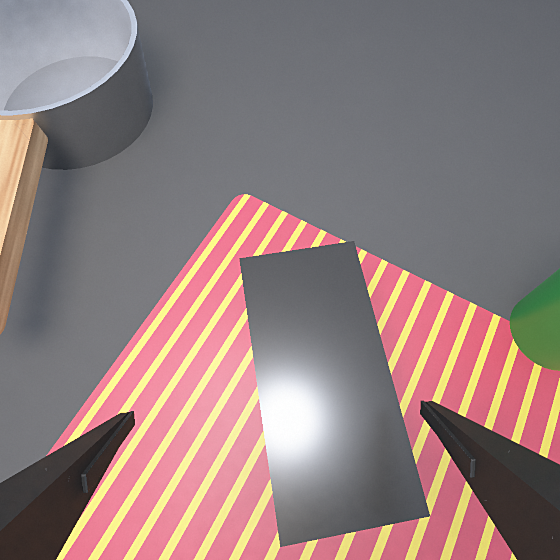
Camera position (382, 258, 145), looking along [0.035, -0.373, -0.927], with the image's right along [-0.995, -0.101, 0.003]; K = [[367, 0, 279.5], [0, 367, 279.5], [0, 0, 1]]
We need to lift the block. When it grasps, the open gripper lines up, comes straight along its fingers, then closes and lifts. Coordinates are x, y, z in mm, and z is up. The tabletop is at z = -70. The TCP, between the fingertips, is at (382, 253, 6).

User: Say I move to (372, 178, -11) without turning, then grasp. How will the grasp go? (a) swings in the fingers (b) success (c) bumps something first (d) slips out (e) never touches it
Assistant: e

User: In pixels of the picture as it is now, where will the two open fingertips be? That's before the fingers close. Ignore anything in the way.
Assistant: (208, 252) and (421, 245)

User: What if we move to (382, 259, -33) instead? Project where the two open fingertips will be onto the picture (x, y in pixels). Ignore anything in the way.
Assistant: (163, 434) and (389, 426)

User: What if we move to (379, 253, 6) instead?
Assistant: (142, 418) and (428, 408)
